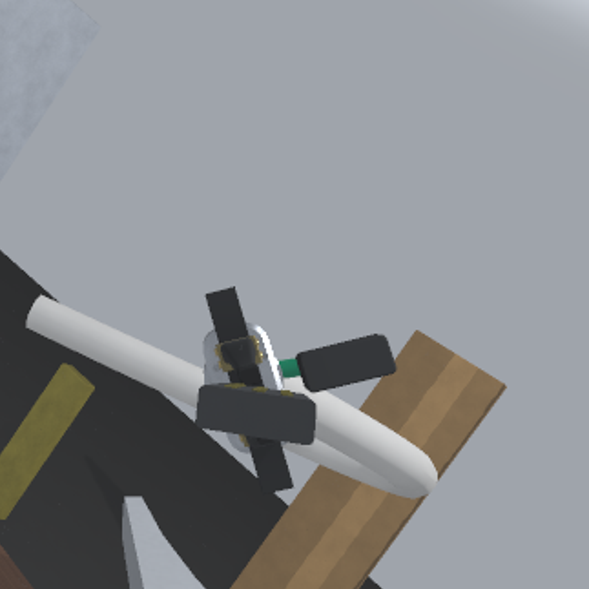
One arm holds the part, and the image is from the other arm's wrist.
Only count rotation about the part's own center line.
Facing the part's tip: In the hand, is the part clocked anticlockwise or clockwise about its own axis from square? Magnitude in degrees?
Clockwise, 22 degrees
